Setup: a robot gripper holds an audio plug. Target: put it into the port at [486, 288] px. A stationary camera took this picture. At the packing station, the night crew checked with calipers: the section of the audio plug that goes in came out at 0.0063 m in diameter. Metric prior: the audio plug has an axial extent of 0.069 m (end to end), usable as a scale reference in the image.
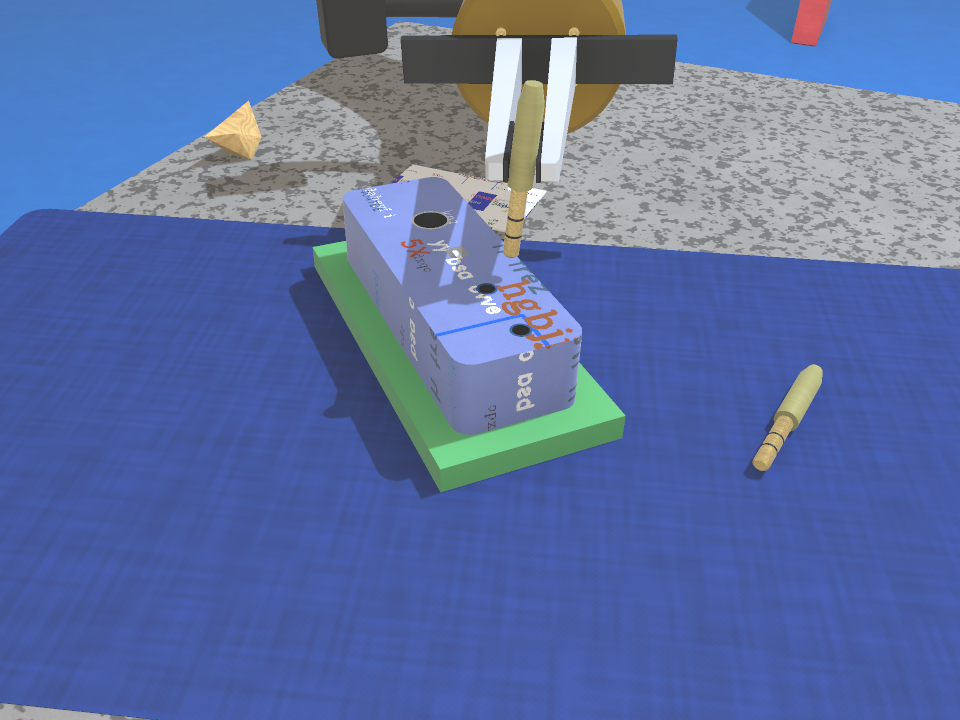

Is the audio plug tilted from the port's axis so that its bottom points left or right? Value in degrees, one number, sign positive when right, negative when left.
-5
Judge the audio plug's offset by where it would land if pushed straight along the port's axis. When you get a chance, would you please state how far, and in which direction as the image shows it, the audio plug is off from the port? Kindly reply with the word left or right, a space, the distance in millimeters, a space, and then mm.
right 8.8 mm
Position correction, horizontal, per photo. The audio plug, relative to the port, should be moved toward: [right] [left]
Left
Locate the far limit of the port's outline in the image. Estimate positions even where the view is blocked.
(487, 284)
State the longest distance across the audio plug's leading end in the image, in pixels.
11 px
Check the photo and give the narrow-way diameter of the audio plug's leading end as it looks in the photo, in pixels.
6 px
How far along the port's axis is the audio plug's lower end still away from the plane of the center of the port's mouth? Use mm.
9.7 mm
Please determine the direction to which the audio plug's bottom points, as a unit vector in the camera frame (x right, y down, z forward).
[-0.10, 0.79, 0.60]
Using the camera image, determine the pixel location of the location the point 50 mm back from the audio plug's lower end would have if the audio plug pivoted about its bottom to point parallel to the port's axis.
(515, 133)
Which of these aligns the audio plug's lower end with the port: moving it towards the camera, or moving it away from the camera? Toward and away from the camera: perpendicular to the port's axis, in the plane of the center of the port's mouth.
Towards
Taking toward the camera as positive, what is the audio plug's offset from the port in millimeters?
-10.0 mm
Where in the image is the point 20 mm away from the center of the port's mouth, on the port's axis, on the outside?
(488, 243)
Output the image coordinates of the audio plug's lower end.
(510, 255)
